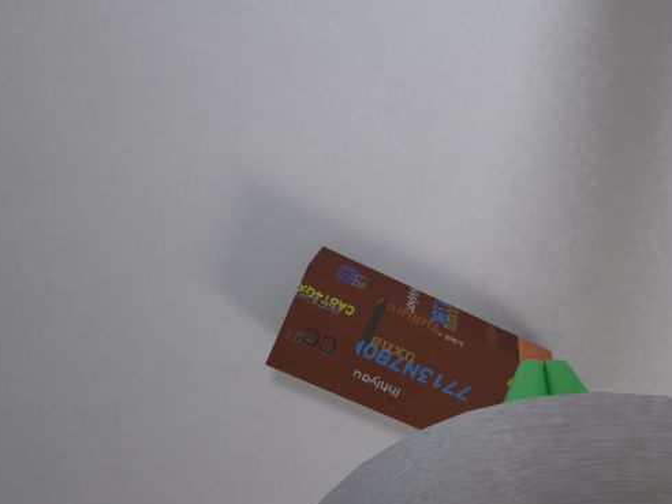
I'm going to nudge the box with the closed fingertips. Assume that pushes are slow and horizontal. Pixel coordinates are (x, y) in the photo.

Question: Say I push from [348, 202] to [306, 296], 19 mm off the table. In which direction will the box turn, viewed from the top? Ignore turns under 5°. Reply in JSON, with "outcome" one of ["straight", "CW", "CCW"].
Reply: {"outcome": "CCW"}
